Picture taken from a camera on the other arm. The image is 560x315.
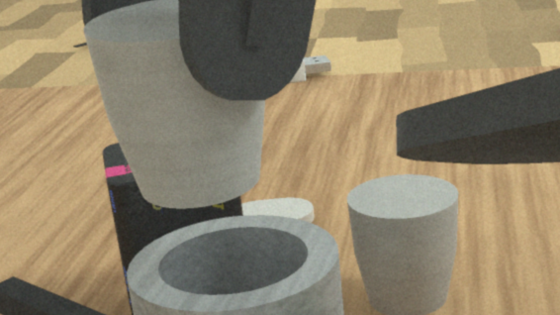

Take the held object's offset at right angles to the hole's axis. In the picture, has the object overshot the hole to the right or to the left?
It has overshot to the left.
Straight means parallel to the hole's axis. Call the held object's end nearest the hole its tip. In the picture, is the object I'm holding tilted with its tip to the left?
No
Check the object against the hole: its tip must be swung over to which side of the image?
Left
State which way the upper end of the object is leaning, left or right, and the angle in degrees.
Left, 2 degrees
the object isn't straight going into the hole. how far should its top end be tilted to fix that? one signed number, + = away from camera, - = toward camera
+2°
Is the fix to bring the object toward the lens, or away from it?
Toward the lens, 1.3 mm.
